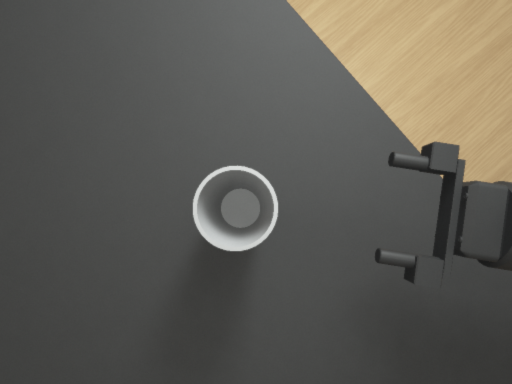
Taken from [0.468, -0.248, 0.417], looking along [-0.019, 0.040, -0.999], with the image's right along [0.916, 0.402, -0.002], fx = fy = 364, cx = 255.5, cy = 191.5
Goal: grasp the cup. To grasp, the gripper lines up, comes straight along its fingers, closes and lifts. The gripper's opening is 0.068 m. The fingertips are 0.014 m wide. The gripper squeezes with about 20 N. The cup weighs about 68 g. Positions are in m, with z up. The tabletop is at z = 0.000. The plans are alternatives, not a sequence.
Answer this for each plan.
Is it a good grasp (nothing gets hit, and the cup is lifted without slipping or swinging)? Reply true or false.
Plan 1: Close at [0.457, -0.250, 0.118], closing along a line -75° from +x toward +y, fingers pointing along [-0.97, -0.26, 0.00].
false
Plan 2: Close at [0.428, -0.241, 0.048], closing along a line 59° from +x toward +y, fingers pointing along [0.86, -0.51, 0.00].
false
